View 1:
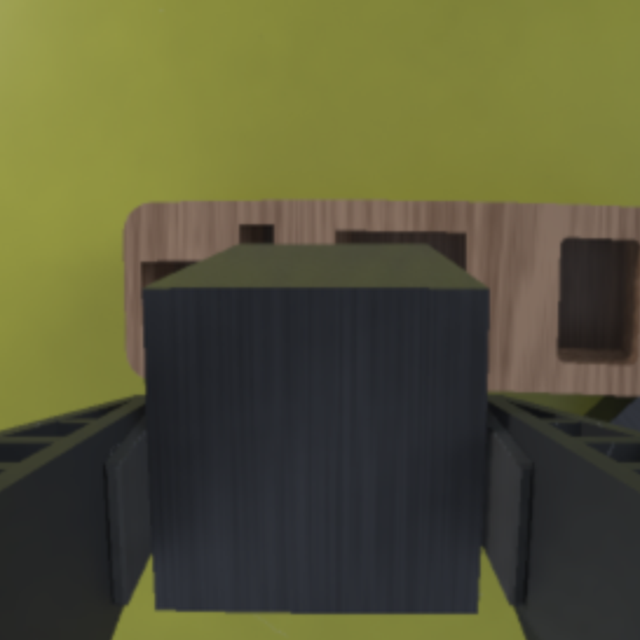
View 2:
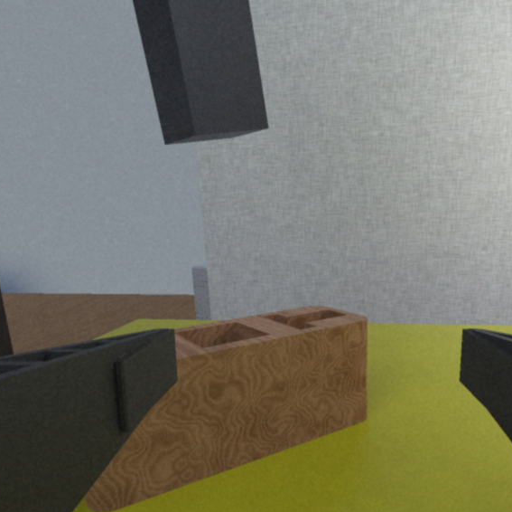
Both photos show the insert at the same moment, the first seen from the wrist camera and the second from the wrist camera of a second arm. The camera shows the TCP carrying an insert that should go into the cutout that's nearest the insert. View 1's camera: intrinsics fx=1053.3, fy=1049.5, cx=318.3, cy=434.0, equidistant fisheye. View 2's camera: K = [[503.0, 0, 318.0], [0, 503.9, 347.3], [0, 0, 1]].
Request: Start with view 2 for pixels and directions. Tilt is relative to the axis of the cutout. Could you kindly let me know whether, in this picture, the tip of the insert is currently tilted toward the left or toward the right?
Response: The tip is tilted toward the right.
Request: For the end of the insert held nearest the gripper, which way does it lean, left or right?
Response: left
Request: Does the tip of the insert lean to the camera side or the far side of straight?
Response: It leans to the far side, by 2.7°.
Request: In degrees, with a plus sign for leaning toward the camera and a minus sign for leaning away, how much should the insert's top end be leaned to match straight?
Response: -2.7°
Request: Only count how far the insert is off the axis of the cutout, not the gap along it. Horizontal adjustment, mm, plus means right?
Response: -4.6 mm
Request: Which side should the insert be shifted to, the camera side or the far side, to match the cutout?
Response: The camera side, 2.2 mm.
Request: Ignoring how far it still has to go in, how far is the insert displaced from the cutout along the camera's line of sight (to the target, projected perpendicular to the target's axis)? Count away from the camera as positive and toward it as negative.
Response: +2.2 mm
